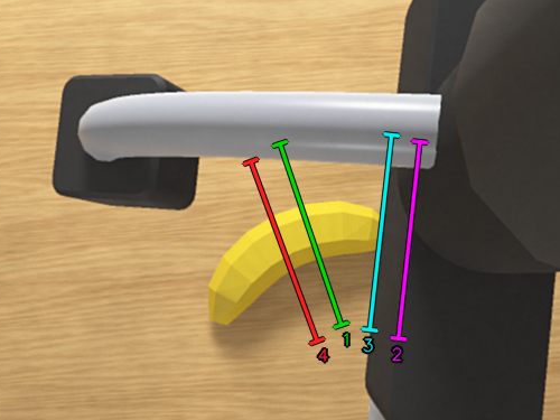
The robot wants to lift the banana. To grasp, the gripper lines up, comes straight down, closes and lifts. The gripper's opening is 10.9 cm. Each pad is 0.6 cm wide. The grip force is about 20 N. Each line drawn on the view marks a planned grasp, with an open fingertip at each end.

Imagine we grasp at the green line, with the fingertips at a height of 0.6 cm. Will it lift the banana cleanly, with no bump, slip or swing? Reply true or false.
true
